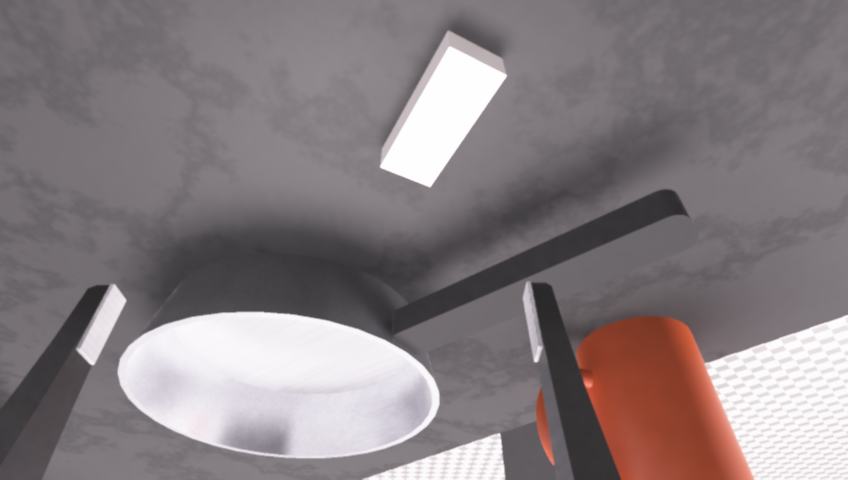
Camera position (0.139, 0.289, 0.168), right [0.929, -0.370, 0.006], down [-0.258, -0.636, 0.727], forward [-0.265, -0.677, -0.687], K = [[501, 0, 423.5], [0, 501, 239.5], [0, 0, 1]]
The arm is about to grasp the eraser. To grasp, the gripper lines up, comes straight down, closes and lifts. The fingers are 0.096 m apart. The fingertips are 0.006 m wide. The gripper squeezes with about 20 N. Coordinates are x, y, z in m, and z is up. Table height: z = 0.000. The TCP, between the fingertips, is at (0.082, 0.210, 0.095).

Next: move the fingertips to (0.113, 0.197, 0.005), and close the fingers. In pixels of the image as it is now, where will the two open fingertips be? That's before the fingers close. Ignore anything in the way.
(316, 94) and (581, 93)

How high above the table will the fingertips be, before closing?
0.005 m

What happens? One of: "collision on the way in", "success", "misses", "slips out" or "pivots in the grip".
success

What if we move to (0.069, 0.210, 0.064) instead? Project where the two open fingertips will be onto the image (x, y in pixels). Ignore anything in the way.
(132, 215) and (467, 214)

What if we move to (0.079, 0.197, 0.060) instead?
(191, 226) and (507, 224)
